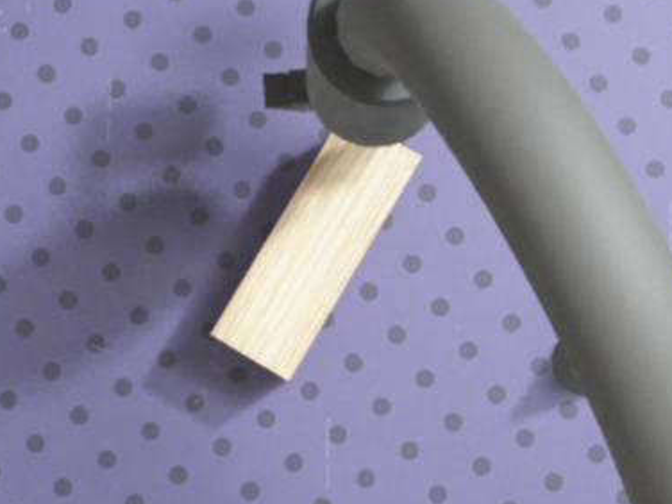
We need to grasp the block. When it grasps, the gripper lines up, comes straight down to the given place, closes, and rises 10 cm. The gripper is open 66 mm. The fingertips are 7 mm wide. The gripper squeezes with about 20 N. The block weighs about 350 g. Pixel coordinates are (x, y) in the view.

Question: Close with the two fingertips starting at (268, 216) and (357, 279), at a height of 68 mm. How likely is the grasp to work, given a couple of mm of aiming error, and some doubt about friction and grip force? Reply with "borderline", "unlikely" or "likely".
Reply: borderline
